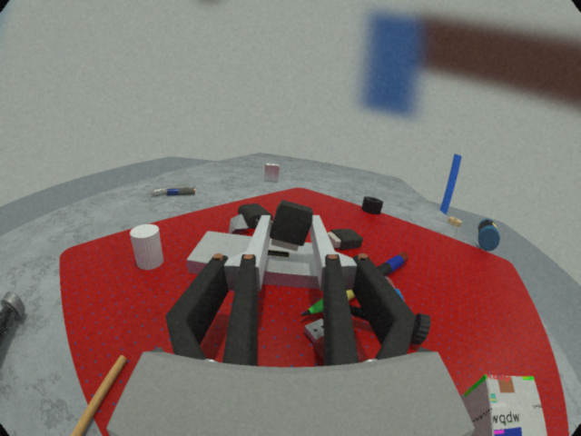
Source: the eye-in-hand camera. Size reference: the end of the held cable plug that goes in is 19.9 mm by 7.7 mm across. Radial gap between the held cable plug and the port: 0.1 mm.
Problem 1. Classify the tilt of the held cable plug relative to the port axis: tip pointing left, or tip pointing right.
left
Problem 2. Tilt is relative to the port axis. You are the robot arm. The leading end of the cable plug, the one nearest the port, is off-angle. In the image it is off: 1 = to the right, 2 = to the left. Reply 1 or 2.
2
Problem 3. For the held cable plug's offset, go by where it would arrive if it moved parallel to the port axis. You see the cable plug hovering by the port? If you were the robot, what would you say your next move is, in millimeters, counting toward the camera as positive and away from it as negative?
-3.1 mm
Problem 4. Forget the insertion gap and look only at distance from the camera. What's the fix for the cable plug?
Move it away from the camera.
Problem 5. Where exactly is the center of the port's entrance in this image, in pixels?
(276, 253)
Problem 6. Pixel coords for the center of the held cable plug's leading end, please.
(284, 245)
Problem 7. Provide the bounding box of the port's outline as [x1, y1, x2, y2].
[262, 249, 289, 257]
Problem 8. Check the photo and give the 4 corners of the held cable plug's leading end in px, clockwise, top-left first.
(271, 239), (296, 246), (297, 251), (270, 244)
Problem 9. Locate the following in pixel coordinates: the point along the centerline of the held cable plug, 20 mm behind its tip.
(291, 221)
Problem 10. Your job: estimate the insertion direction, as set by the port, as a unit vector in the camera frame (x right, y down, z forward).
[-0.12, 0.92, 0.37]
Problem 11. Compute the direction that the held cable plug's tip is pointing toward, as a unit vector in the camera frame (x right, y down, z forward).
[-0.28, 0.88, 0.37]
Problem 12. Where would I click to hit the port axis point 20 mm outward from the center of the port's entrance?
(278, 229)
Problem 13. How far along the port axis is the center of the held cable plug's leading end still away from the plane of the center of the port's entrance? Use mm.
9.2 mm
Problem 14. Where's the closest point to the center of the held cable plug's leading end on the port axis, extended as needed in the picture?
(277, 242)
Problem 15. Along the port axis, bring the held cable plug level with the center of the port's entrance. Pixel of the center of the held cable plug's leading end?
(282, 256)
